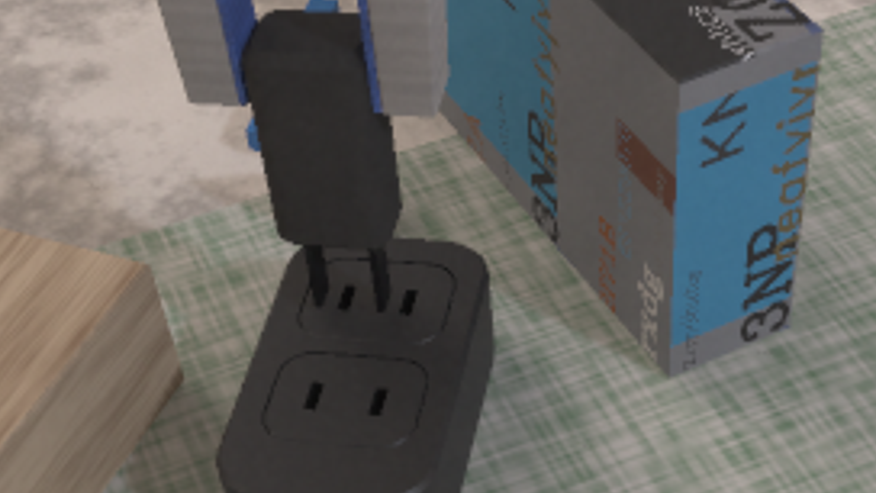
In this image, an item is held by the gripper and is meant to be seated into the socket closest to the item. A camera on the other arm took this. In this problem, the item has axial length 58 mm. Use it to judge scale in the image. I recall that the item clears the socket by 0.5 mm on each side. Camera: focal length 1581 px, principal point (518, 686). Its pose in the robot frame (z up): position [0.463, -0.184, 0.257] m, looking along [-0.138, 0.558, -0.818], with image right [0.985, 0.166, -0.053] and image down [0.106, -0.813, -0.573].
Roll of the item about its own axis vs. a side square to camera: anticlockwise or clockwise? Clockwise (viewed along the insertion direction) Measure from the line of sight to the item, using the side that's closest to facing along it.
clockwise

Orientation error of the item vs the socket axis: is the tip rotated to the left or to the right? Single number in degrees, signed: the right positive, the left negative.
-1

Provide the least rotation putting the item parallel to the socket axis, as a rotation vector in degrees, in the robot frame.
[2, 0, 0]

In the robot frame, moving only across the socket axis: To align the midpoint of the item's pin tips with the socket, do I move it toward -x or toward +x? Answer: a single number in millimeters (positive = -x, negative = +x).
-4.3

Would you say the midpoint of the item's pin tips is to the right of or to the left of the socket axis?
left

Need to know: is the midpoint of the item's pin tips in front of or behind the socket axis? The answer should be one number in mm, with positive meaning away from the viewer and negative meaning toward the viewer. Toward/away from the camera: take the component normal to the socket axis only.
-0.6

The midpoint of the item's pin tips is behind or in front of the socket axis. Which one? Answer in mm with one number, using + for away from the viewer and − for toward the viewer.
-0.6

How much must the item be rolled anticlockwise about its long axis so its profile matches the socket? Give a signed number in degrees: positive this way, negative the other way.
0

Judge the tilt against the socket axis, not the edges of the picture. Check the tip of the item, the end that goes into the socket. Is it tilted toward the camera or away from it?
Toward the camera

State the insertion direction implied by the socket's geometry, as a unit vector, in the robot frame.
[0.00, 0.00, -1.00]
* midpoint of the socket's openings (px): (377, 300)
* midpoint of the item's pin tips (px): (353, 300)
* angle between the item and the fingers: 2°
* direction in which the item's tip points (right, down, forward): [0.05, 0.60, 0.80]
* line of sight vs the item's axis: 51°
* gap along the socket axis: 1.2 mm
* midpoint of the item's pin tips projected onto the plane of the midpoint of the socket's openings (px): (354, 305)
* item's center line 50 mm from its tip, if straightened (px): (313, 78)
